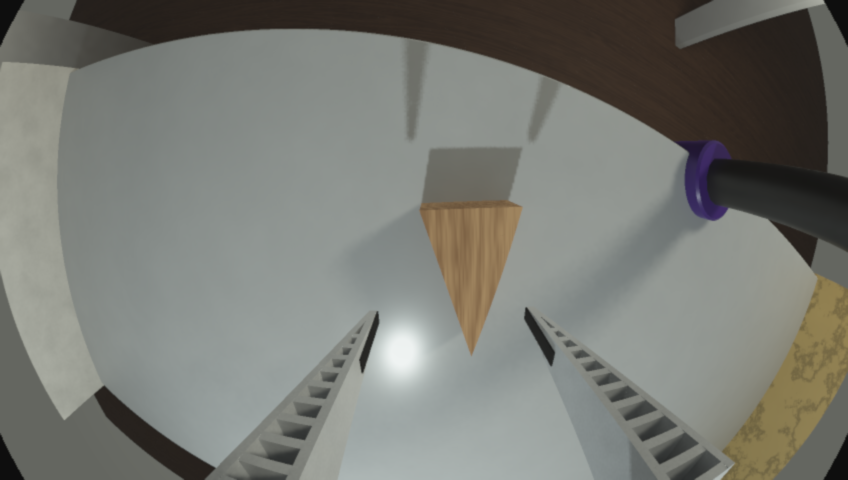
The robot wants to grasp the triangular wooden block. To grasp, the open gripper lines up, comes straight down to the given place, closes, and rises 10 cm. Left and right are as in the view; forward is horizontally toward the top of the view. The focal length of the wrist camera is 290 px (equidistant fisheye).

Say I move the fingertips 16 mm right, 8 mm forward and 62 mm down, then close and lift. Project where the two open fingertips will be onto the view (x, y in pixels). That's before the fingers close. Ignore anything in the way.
(415, 265) and (521, 263)

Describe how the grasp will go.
It's held firmly, and lifts cleanly.

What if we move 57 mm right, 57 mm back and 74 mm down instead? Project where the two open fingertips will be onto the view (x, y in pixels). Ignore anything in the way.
(466, 333) and (552, 327)

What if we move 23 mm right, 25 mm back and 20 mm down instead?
(422, 336) and (542, 330)
